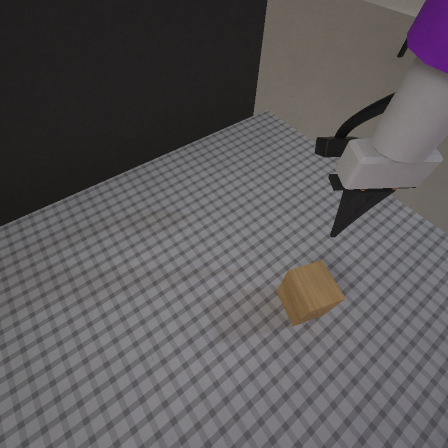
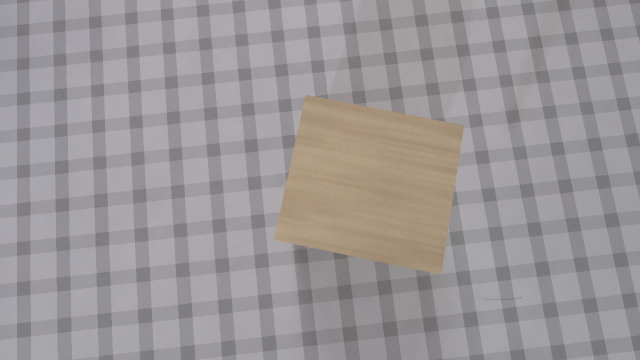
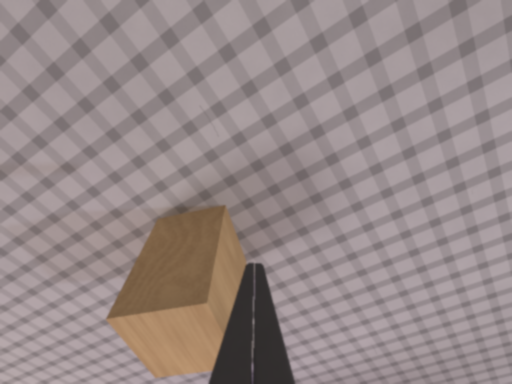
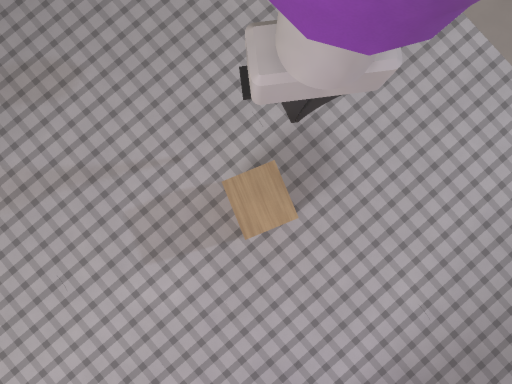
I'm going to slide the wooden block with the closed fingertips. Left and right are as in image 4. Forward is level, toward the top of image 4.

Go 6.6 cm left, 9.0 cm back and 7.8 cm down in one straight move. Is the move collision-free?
No.
